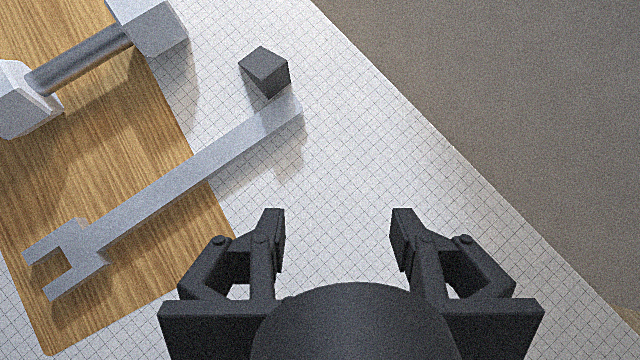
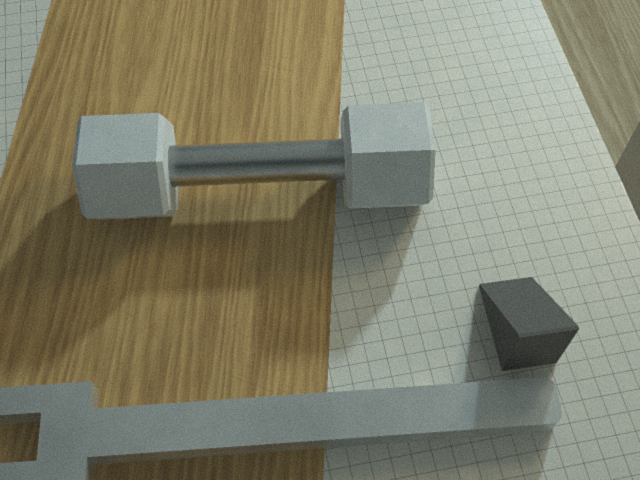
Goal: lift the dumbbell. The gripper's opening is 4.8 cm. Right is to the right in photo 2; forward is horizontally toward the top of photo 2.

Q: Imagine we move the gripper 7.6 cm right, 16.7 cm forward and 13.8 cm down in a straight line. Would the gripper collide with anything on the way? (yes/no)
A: no
